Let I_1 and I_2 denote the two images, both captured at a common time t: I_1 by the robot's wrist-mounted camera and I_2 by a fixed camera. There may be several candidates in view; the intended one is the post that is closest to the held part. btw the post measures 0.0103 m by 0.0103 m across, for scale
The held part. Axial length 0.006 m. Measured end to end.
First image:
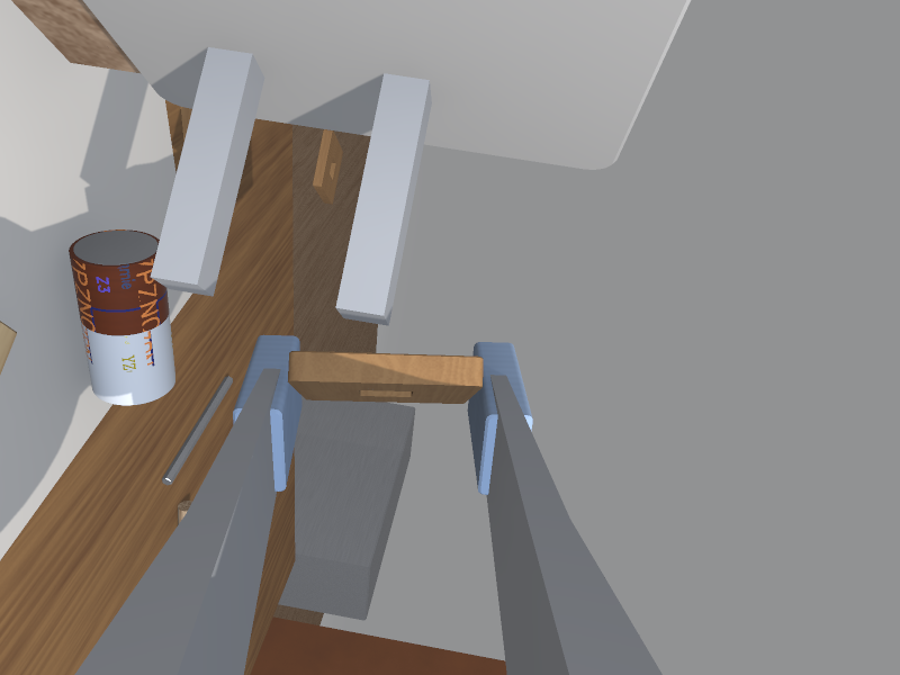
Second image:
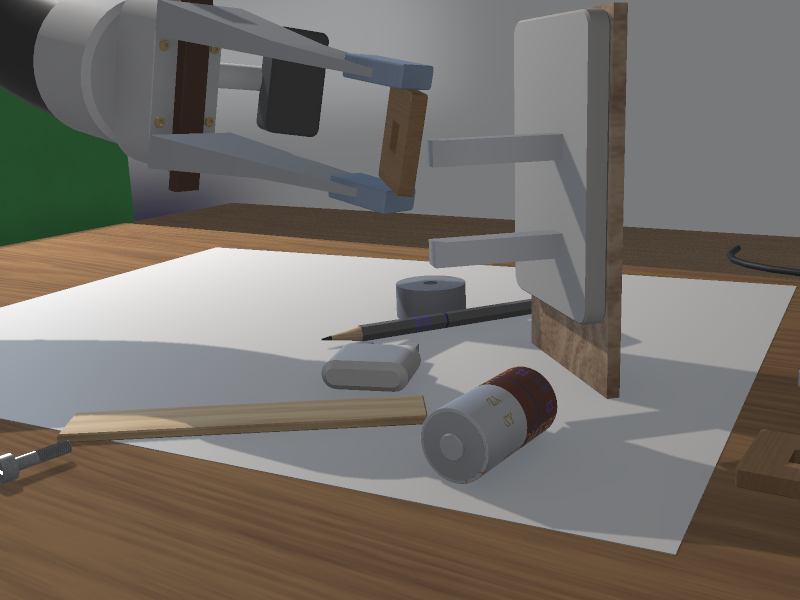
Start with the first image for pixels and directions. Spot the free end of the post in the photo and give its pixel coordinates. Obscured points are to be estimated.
(363, 317)
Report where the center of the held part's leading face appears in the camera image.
(386, 366)
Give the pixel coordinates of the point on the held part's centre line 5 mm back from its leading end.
(386, 389)
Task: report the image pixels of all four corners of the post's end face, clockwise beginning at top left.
(335, 307), (383, 315), (388, 325), (343, 318)
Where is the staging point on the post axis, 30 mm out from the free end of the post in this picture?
(335, 454)
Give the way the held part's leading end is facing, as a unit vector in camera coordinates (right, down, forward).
[0.02, -0.99, 0.17]
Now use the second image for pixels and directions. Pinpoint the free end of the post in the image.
(429, 153)
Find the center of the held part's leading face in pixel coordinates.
(409, 138)
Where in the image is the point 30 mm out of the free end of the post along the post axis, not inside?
(355, 157)
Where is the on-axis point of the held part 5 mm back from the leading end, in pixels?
(396, 137)
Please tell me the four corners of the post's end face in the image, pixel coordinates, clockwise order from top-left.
(425, 139), (432, 140), (433, 167), (426, 165)
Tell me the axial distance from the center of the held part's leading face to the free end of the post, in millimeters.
9.2
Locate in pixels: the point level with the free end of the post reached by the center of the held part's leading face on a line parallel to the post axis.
(432, 137)
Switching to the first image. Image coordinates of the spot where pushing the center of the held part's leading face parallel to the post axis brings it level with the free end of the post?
(394, 326)
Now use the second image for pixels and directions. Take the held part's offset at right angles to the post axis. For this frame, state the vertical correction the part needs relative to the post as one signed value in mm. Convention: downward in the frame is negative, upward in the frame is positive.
-6.1 mm
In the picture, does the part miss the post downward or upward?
It misses upward in the picture.
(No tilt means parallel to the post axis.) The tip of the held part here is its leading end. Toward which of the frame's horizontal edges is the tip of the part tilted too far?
Toward the bottom edge
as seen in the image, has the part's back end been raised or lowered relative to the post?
it's been raised.
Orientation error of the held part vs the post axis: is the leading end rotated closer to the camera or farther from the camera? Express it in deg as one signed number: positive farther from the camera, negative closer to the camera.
1
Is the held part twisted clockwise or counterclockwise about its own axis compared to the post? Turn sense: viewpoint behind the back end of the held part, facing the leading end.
clockwise
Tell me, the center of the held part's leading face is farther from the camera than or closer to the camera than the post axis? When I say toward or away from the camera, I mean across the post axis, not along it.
closer
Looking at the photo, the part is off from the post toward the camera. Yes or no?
Yes
